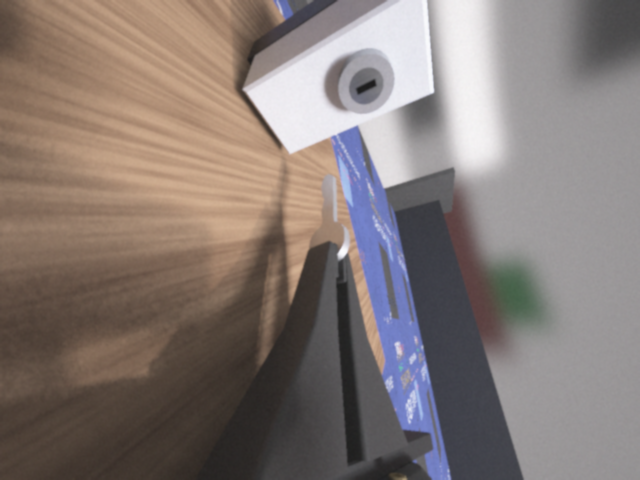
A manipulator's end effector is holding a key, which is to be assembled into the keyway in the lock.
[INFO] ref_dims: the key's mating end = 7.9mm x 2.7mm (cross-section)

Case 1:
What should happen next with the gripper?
Roll the key 13° clockwise, as seen from its back end. Move the key 20 mm right and 35 mm to the near side. Then guide it straight in.
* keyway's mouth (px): (366, 87)
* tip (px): (328, 176)
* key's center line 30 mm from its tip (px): (328, 223)
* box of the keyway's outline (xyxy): [355, 78, 377, 95]
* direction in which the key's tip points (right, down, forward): [0.02, -0.85, 0.53]
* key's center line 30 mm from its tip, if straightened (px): (328, 223)
